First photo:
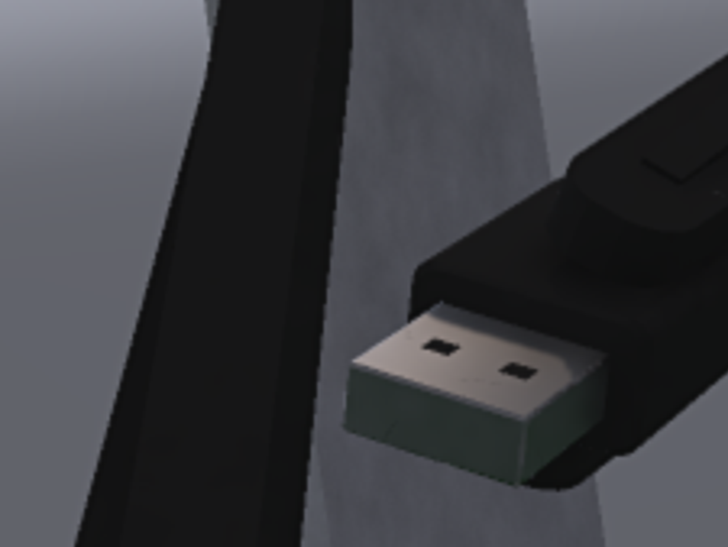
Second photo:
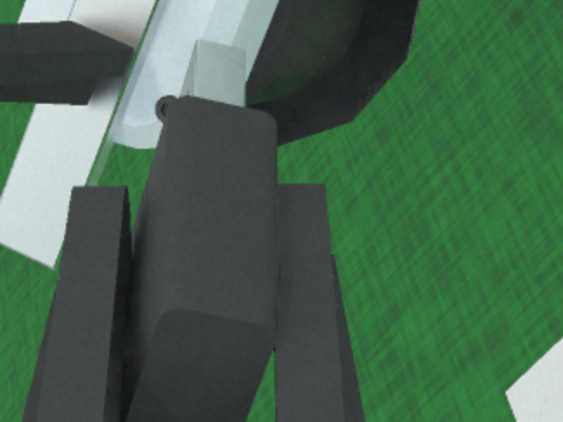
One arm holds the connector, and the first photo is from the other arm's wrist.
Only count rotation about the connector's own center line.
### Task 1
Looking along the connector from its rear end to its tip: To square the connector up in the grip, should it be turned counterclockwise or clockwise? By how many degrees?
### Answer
Counterclockwise, 16°

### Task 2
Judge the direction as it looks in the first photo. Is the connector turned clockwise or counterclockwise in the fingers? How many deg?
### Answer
Counterclockwise, 16°

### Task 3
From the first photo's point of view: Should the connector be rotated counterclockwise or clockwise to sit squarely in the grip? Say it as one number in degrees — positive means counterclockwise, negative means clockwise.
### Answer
-16

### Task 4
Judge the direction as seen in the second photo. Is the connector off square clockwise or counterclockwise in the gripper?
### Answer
Clockwise
